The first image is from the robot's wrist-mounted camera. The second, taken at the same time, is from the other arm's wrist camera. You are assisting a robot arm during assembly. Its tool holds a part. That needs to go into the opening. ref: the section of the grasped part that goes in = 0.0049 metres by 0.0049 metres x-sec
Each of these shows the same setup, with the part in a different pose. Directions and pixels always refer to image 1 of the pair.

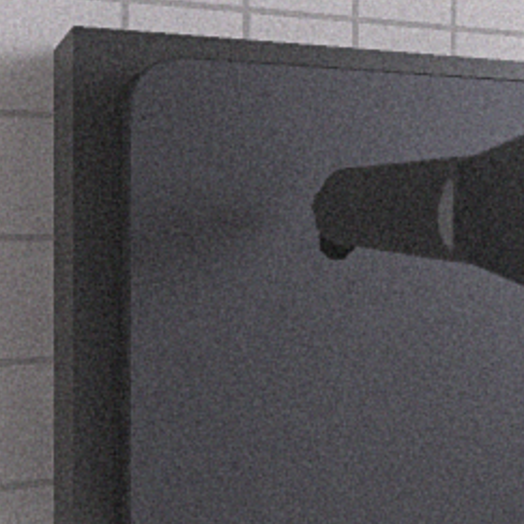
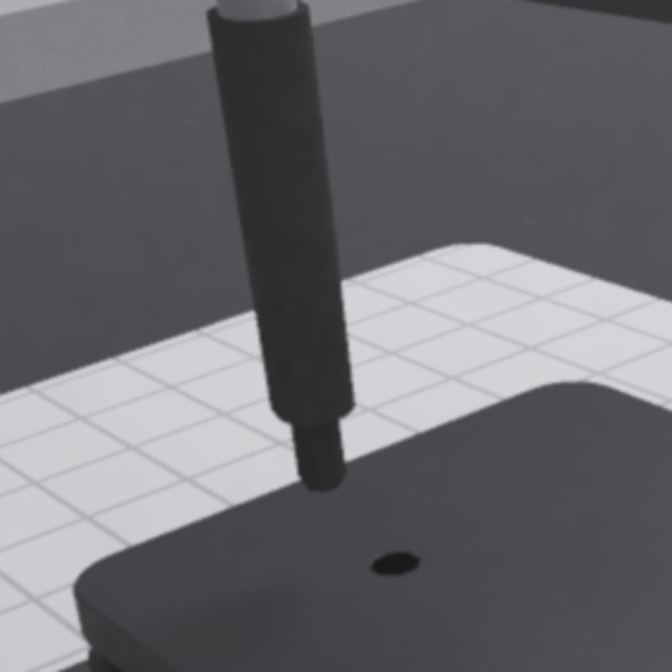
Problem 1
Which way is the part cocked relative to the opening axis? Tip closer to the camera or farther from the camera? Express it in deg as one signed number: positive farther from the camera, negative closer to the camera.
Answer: +0.6

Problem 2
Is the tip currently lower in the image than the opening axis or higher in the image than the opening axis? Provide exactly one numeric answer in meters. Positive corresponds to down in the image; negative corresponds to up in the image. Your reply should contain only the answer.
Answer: -0.0050

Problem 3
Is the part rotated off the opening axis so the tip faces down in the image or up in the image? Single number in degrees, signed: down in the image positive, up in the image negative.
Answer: -0.5

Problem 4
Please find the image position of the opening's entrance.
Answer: (337, 241)

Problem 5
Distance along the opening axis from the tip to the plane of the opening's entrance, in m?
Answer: 0.0095 m

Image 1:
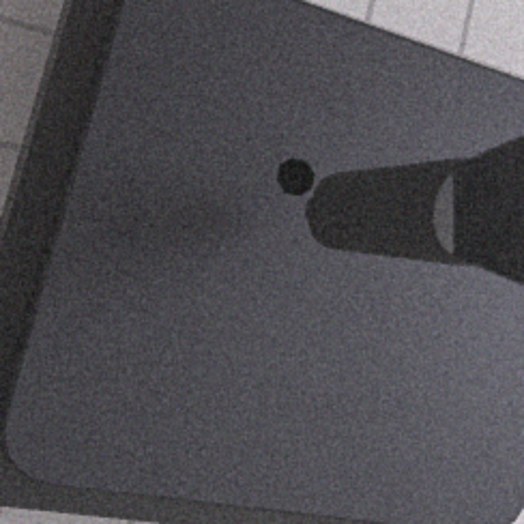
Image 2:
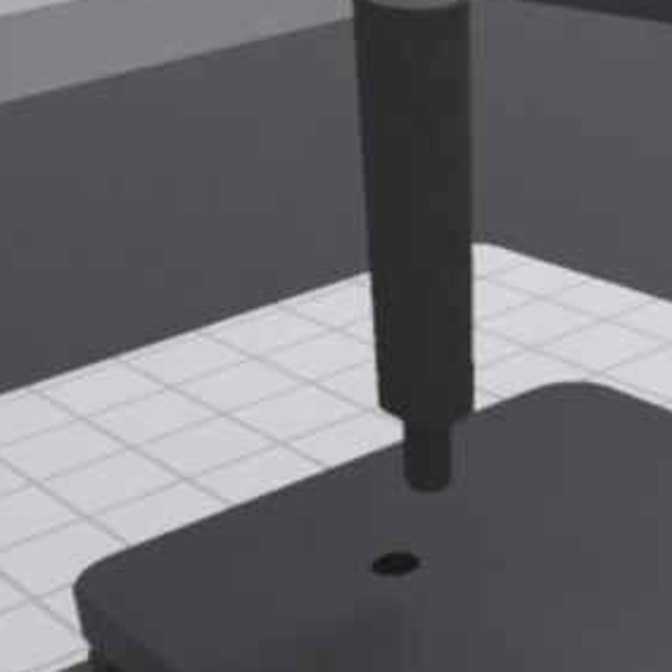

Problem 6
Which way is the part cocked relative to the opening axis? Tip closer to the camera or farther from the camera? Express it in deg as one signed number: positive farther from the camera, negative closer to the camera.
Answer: +1.6

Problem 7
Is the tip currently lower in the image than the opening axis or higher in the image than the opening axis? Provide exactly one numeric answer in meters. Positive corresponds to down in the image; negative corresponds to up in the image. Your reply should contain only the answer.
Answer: +0.0057

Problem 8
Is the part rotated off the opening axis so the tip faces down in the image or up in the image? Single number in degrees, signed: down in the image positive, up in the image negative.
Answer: -4.1

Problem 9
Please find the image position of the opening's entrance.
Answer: (295, 176)

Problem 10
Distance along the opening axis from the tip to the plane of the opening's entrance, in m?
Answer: 0.0108 m

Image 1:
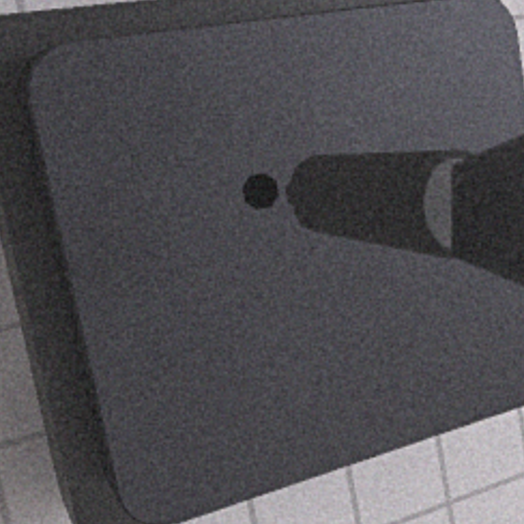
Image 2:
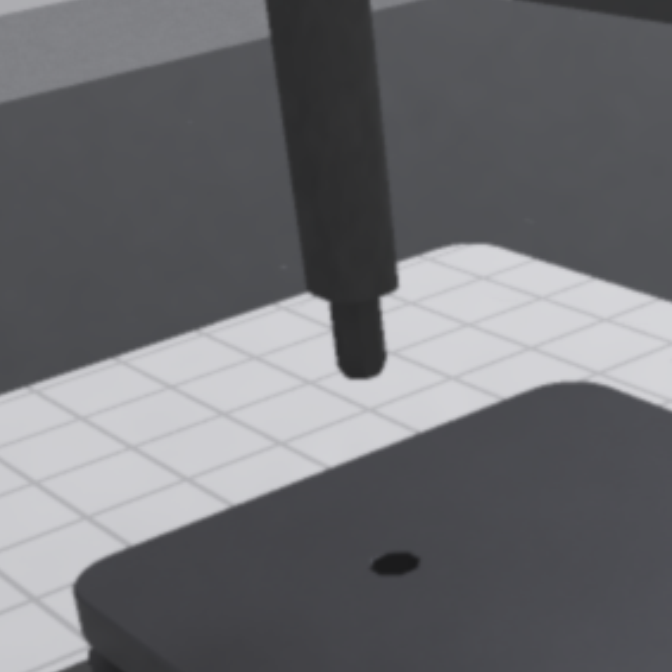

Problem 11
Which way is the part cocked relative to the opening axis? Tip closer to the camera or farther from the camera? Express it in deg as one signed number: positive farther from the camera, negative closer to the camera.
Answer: 0.0

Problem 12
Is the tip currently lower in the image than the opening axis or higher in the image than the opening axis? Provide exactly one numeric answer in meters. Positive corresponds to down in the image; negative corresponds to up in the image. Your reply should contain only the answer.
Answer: -0.0014

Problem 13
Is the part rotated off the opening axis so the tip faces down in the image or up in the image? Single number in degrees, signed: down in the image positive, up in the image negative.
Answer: +2.9

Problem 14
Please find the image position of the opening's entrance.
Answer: (260, 191)

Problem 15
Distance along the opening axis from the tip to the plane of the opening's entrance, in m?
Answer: 0.0217 m

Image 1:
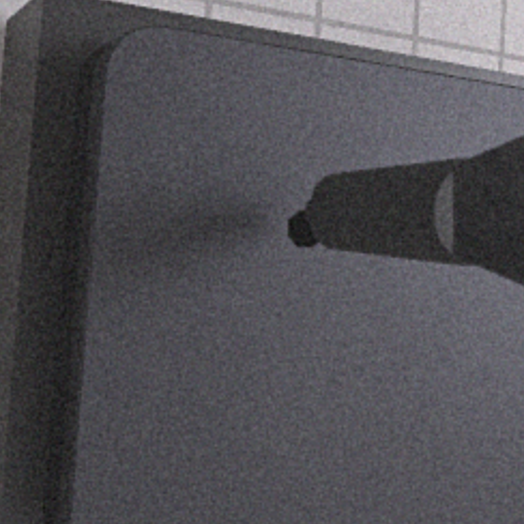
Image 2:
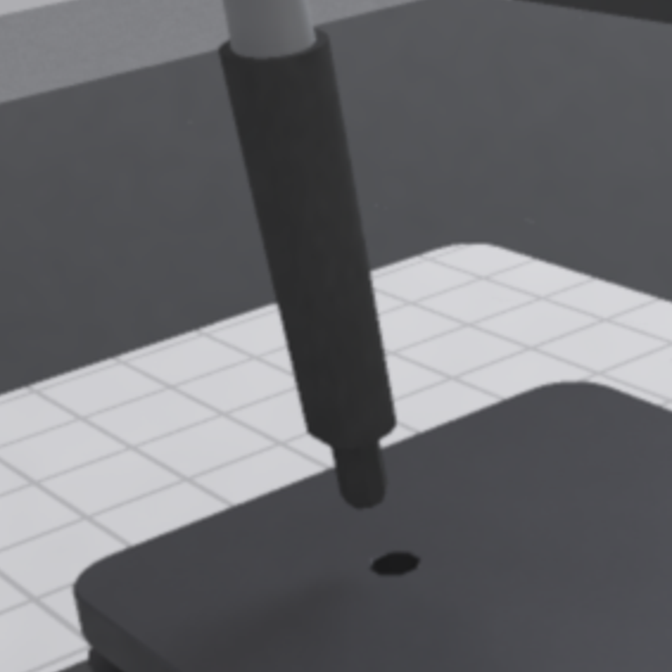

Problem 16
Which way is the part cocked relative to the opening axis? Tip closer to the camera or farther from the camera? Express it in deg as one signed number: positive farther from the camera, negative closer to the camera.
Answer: +6.1

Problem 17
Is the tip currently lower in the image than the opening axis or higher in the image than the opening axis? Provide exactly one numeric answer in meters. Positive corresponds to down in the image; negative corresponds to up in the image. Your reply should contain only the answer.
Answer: -0.0024

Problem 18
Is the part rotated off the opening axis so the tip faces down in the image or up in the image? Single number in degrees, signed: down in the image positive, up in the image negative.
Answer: -1.1

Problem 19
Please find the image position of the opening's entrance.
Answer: (306, 228)

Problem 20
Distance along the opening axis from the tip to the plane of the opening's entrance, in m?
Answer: 0.0074 m

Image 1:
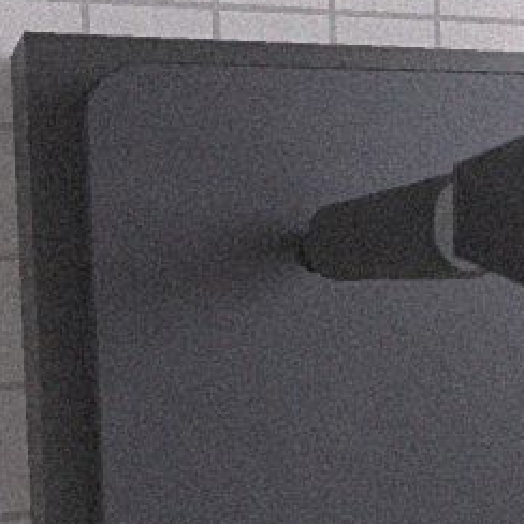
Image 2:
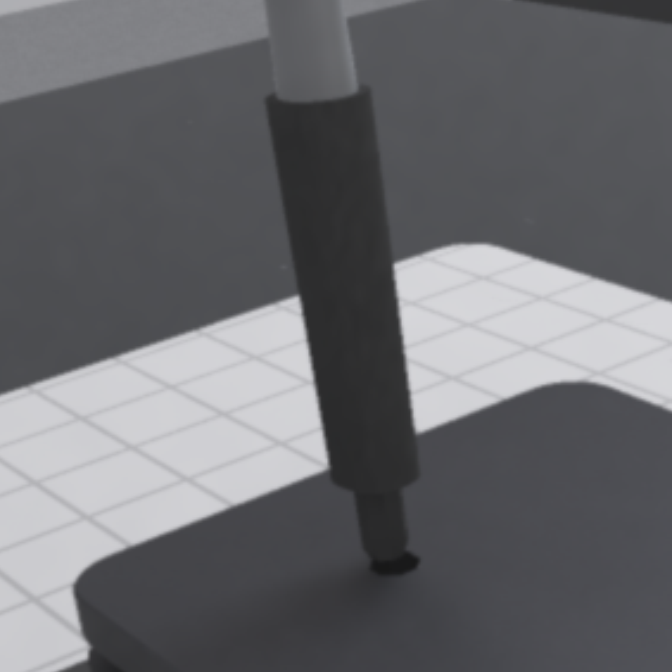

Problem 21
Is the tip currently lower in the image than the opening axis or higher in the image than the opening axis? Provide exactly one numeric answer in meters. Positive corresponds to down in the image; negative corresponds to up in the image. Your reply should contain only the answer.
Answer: -0.0011

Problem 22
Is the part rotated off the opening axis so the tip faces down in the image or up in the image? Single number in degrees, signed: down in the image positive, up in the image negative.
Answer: +4.0

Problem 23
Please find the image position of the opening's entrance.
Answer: (317, 253)

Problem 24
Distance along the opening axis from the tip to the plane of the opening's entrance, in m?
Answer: 0.0008 m

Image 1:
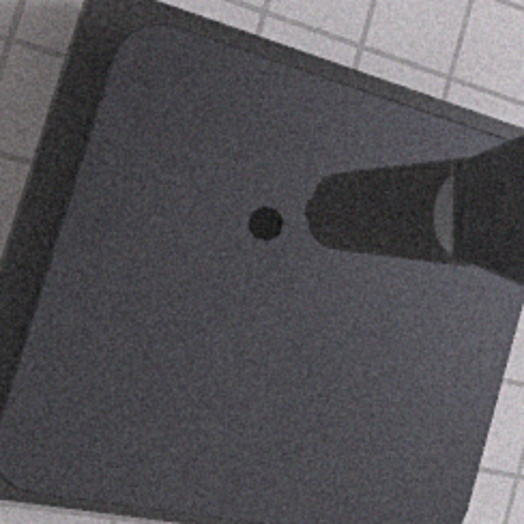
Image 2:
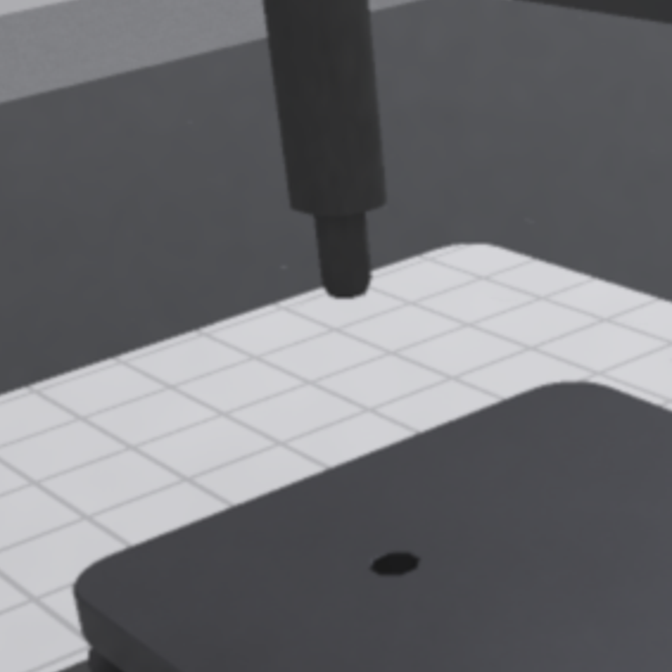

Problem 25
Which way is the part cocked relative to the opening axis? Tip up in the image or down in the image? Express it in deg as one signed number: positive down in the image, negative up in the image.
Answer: +2.1

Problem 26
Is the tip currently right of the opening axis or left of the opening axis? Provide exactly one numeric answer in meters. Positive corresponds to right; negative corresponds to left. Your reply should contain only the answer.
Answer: +0.0013

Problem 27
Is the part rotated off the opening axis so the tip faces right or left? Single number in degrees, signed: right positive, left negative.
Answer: -2.9

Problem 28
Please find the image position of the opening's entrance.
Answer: (265, 223)

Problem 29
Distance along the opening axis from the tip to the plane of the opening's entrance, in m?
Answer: 0.0298 m
